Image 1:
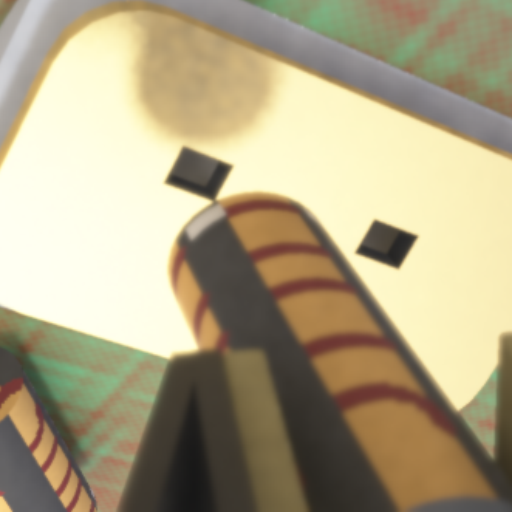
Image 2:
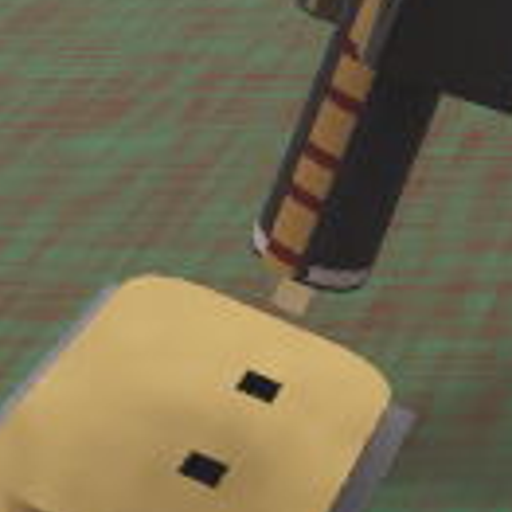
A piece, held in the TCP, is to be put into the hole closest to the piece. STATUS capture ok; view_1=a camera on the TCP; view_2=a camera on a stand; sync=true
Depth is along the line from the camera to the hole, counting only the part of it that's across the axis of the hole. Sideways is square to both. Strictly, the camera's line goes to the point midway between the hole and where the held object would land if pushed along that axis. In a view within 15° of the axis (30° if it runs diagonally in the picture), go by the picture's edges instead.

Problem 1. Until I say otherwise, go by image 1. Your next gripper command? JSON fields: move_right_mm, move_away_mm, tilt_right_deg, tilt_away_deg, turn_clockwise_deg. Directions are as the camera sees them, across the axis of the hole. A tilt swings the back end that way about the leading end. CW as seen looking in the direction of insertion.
{"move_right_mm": 0.0, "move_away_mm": 0.0, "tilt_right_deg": 0, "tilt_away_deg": 0, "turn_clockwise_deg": 0}
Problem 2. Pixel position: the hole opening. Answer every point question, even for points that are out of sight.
[198, 174]
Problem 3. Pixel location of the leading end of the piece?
[231, 230]
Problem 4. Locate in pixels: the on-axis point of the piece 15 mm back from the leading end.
[299, 347]
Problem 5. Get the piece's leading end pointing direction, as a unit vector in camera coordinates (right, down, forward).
[-0.22, -0.34, 0.91]
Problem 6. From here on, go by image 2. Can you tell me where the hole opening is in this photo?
[259, 386]
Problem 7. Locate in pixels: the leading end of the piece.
[292, 302]
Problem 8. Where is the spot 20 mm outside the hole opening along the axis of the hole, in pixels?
[332, 203]
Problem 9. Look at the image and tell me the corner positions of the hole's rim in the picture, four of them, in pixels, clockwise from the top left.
[248, 369], [282, 384], [270, 403], [235, 388]
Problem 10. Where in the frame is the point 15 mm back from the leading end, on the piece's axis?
[348, 162]
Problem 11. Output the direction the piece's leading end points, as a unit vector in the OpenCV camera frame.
[-0.38, 0.87, 0.32]
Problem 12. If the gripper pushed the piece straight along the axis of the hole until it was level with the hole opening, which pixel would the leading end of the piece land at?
[258, 386]
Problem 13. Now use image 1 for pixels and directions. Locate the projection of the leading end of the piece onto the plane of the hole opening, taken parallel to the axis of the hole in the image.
[198, 174]
